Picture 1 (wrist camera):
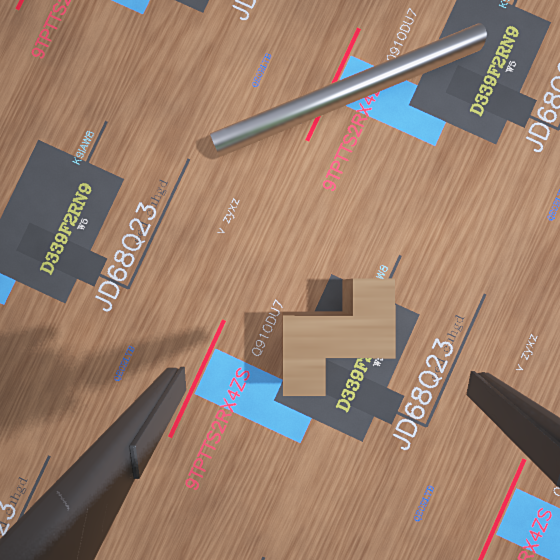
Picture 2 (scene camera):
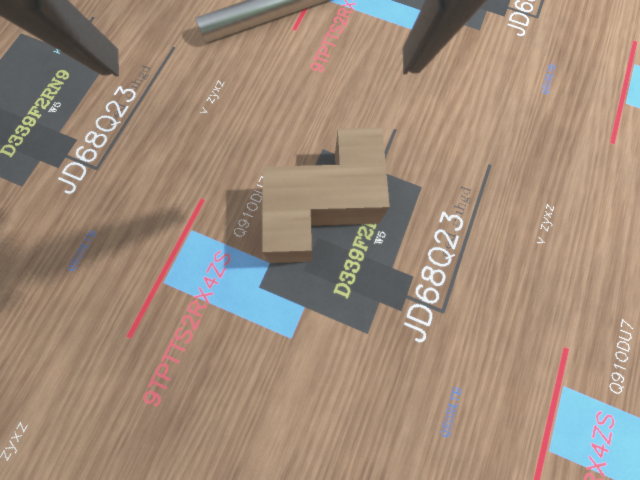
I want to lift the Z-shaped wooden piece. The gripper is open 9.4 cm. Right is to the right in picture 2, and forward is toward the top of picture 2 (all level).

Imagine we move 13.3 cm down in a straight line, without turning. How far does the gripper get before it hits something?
About 9.8 cm
